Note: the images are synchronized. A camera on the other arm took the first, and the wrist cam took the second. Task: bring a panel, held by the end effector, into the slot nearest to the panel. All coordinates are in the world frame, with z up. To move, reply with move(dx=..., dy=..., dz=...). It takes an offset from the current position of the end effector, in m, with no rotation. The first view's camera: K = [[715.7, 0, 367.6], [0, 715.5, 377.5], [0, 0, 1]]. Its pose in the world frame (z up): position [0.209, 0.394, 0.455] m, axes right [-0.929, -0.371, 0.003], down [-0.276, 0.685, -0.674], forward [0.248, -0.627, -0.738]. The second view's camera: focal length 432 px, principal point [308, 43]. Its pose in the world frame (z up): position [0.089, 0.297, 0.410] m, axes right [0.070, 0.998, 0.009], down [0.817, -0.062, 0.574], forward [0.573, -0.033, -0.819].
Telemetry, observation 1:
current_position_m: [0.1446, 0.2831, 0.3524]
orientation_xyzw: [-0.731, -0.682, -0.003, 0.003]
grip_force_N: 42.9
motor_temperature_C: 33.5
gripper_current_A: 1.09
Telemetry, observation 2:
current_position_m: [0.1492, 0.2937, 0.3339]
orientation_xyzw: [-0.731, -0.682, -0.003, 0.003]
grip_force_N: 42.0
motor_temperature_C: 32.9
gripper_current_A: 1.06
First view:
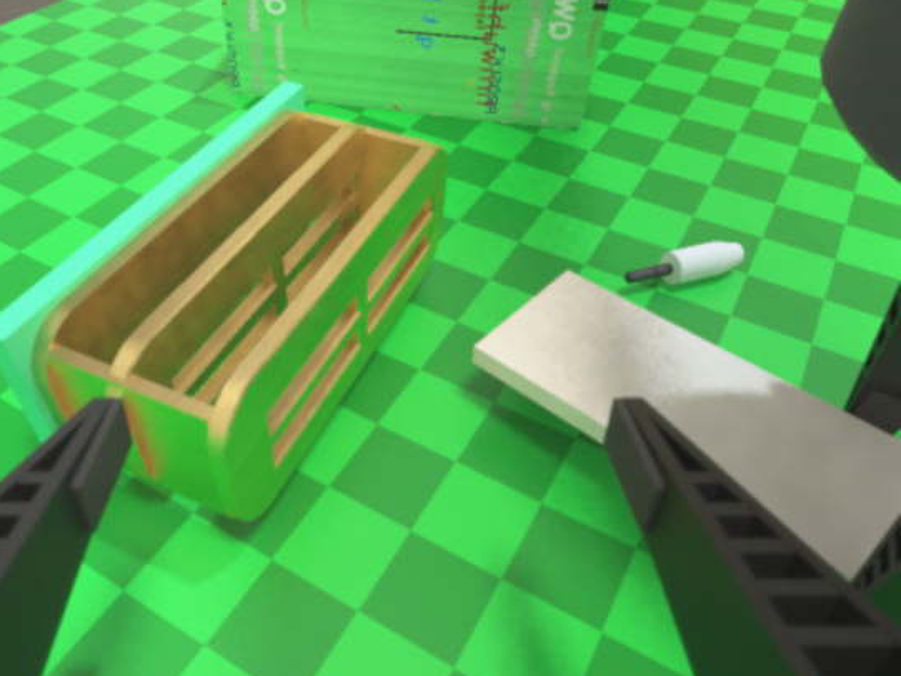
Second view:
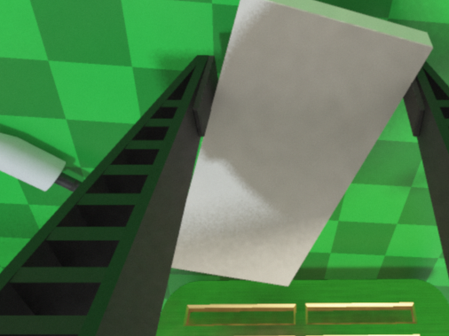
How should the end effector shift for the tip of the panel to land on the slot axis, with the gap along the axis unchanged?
move(dx=0.0000, dy=0.0001, dz=0.0000)
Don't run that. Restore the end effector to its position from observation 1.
move(dx=-0.0046, dy=-0.0106, dz=0.0185)
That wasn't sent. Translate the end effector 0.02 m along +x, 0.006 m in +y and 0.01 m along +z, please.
move(dx=0.0200, dy=0.0060, dz=0.0100)
